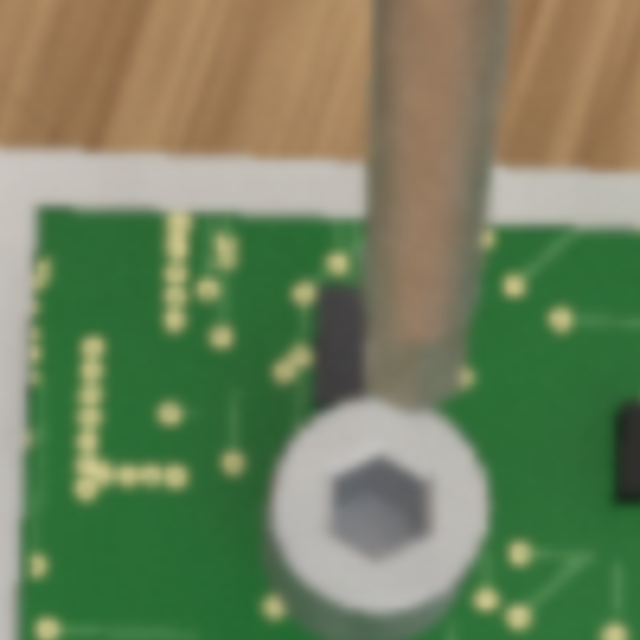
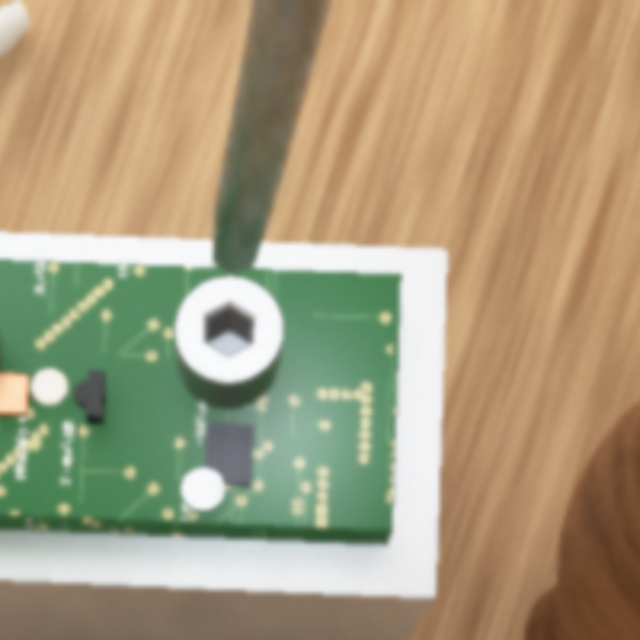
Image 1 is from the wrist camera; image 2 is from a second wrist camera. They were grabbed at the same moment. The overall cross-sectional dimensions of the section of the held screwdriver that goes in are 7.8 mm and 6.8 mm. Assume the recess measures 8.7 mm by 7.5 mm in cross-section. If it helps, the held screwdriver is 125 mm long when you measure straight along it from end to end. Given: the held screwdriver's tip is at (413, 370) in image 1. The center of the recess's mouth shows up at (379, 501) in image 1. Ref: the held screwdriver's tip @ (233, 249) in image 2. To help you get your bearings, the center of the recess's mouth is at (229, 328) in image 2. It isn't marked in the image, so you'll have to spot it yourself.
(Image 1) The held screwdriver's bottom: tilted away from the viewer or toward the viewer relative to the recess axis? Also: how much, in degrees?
Toward, 6°
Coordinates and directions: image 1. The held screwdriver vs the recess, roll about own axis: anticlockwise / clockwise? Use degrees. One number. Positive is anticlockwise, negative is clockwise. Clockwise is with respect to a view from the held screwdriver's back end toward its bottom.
1
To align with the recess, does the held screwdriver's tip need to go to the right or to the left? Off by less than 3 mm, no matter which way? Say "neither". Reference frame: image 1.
neither
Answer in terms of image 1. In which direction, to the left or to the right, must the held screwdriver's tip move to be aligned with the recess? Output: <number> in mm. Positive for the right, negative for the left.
0.5
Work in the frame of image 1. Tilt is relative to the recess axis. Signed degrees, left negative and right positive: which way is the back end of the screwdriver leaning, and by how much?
-7°
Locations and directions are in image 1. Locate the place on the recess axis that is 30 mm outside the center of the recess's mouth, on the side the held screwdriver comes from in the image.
(430, 343)
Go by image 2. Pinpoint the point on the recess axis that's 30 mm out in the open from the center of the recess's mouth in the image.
(232, 218)
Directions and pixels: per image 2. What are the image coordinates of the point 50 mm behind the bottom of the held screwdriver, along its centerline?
(283, 34)
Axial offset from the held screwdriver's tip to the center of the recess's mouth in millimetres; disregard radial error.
23.7 mm
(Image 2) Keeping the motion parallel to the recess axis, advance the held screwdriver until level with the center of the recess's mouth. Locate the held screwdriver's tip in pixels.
(231, 333)
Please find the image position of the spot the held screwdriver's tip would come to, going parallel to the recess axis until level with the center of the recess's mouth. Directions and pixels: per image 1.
(375, 492)
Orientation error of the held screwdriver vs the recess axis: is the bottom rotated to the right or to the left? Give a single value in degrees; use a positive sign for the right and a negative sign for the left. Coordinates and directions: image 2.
-5
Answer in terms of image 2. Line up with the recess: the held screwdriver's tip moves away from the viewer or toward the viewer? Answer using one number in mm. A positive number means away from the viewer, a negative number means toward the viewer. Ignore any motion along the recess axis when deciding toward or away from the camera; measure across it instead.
0.8
